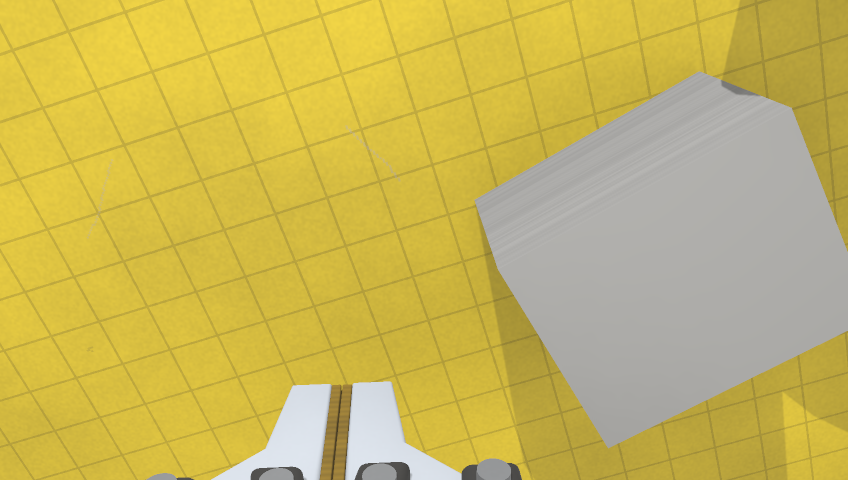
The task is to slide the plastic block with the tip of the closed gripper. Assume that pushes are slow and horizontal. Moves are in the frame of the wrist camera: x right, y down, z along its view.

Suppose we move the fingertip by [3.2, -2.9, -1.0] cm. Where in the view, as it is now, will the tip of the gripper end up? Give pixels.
[540, 259]

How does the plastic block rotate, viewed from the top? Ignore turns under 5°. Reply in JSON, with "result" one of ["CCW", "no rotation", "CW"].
{"result": "CW"}

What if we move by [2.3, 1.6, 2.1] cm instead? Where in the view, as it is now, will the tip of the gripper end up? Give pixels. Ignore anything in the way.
[468, 475]
